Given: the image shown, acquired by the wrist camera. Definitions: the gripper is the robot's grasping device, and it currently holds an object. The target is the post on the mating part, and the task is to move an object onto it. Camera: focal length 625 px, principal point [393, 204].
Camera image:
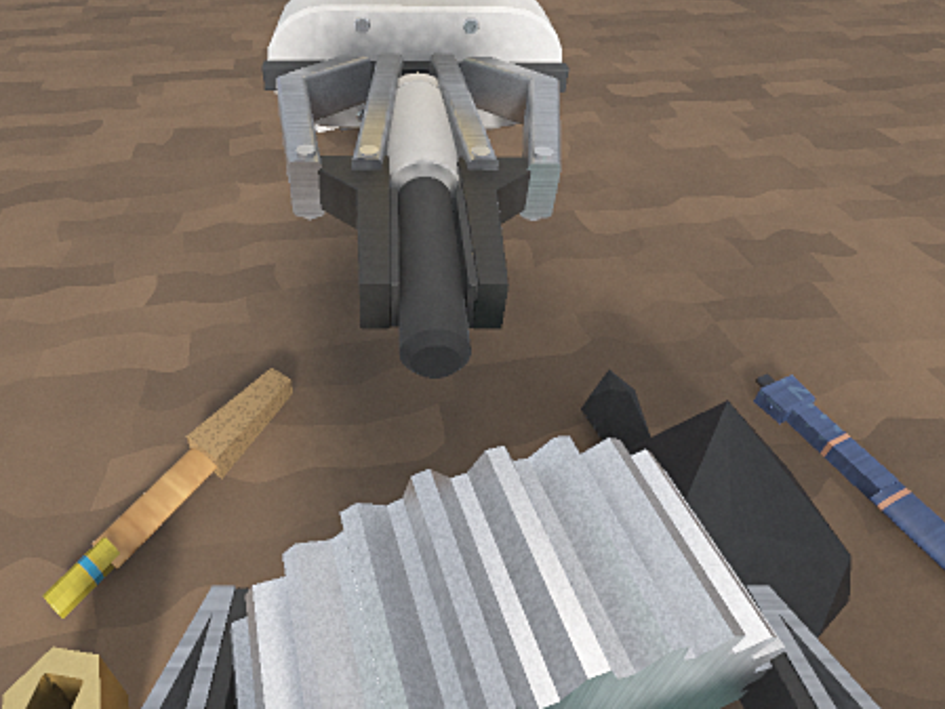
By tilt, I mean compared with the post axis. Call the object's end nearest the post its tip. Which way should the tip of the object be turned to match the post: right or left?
Right
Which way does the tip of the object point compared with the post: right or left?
Left
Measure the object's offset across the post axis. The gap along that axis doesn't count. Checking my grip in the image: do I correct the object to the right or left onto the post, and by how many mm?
Left, 1 mm
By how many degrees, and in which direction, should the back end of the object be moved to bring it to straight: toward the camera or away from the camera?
2°, toward the camera
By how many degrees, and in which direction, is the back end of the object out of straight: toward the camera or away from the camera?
2°, away from the camera
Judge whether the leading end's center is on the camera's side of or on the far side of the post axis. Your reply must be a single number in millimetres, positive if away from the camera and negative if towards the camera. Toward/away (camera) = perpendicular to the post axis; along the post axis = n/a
-2
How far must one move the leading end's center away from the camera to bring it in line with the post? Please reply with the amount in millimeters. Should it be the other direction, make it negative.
2
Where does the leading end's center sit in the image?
[463, 578]
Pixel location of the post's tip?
[436, 362]
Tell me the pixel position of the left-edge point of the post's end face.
[410, 364]
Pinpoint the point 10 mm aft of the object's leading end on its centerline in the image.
[494, 667]
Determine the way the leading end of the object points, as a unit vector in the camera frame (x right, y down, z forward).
[-0.28, -0.58, 0.77]
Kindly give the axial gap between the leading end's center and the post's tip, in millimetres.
37
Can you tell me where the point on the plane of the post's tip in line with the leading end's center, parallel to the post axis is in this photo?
[443, 354]
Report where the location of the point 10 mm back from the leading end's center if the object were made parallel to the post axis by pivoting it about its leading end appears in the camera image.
[471, 671]
